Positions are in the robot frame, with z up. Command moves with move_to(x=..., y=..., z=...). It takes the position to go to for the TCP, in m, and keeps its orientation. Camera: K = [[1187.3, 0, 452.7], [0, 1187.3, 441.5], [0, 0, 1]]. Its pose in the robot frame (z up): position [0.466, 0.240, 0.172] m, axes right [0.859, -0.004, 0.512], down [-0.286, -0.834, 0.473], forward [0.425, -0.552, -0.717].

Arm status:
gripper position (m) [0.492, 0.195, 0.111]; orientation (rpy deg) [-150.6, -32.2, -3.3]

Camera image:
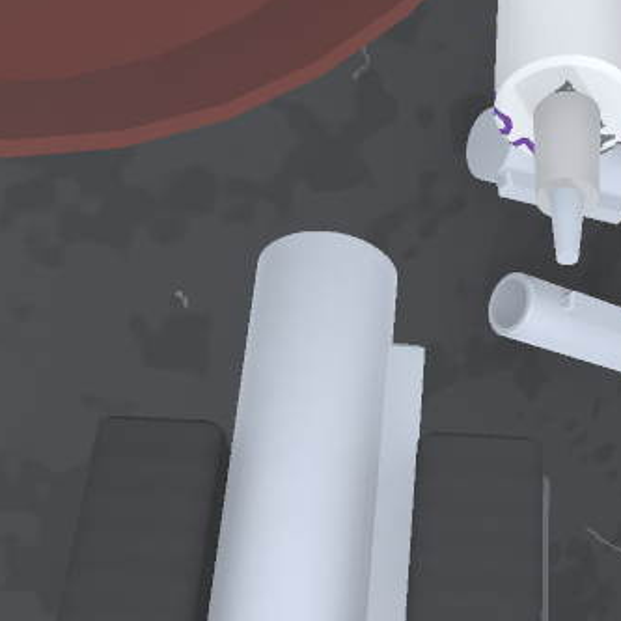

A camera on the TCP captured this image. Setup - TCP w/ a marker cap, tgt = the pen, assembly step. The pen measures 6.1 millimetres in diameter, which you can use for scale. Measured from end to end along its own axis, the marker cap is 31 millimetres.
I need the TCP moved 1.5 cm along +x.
move_to(x=0.507, y=0.195, z=0.111)
